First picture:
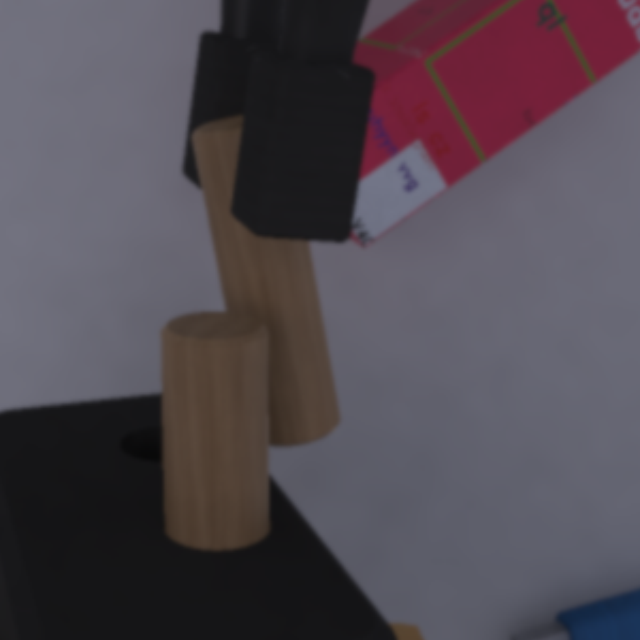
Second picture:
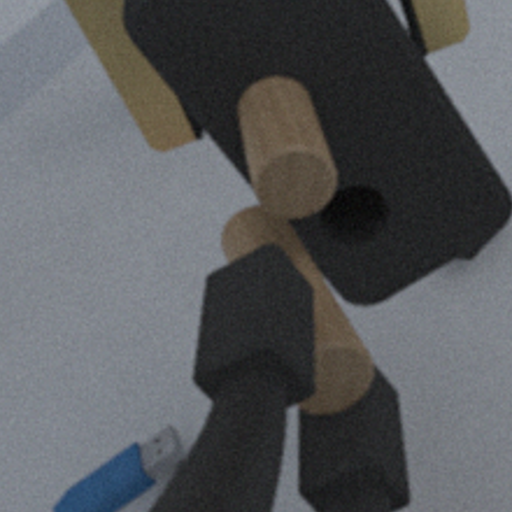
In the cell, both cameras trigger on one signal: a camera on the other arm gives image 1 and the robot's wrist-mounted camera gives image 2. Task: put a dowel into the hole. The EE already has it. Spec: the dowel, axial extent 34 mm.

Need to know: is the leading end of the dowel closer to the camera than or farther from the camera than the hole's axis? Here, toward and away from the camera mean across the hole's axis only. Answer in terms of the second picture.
closer
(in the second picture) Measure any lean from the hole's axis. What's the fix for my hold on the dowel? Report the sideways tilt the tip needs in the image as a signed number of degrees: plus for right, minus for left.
10°
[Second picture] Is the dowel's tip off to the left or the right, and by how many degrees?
The left, 10°
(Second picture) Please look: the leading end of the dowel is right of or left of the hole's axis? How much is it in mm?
left, 14 mm
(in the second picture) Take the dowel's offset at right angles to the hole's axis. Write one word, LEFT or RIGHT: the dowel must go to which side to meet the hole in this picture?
RIGHT
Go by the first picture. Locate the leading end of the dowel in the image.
(295, 429)
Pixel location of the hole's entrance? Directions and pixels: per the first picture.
(165, 443)
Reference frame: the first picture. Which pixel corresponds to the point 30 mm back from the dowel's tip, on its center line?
(244, 157)
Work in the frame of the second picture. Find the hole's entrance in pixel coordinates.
(354, 216)
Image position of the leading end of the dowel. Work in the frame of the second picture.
(254, 234)
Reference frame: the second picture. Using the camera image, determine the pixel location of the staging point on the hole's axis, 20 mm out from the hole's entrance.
(384, 298)
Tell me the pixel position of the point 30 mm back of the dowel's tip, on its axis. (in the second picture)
(322, 360)
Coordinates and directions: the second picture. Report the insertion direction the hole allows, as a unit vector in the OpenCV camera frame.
[-0.12, -0.47, 0.87]
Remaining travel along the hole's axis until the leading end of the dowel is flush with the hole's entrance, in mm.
3 mm
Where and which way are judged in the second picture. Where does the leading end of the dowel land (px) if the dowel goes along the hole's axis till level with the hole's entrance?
(251, 222)
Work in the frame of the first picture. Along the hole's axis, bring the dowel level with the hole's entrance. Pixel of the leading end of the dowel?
(295, 459)
